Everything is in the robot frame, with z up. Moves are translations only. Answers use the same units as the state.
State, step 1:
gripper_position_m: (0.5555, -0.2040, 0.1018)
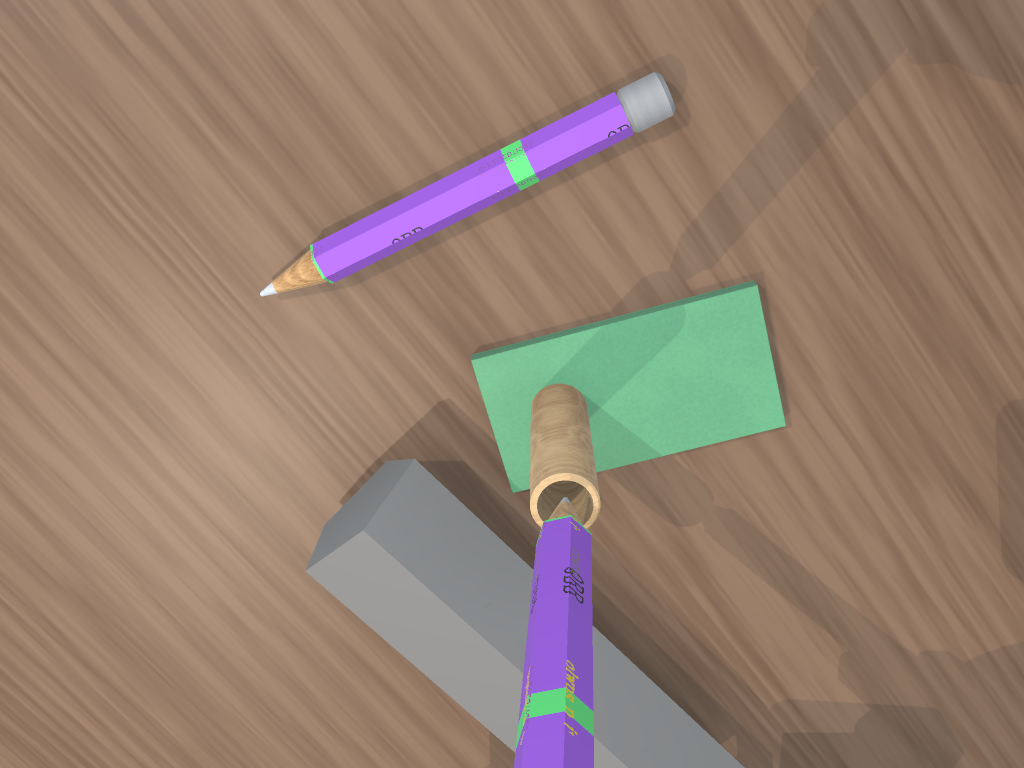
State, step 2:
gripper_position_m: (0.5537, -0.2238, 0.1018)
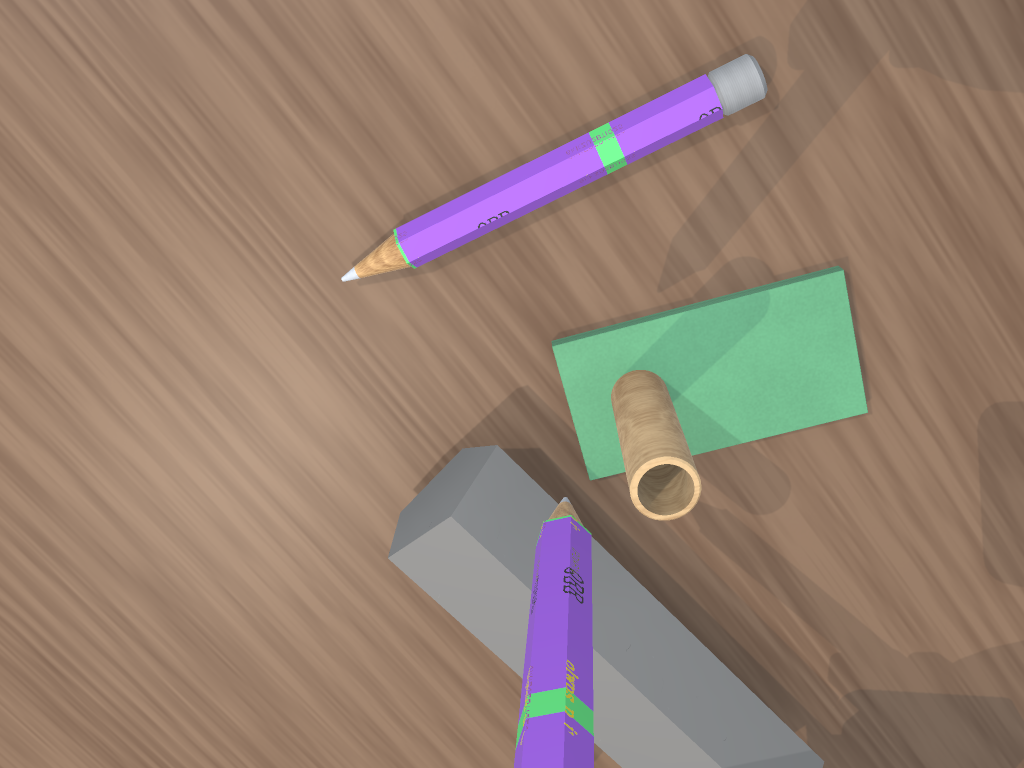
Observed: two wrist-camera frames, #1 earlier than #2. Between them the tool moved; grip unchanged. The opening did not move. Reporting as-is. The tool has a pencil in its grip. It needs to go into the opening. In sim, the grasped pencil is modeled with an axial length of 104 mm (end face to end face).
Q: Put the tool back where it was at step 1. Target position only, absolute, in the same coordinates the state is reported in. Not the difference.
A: (0.5555, -0.2040, 0.1018)
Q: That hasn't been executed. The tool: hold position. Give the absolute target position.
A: (0.5537, -0.2238, 0.1018)
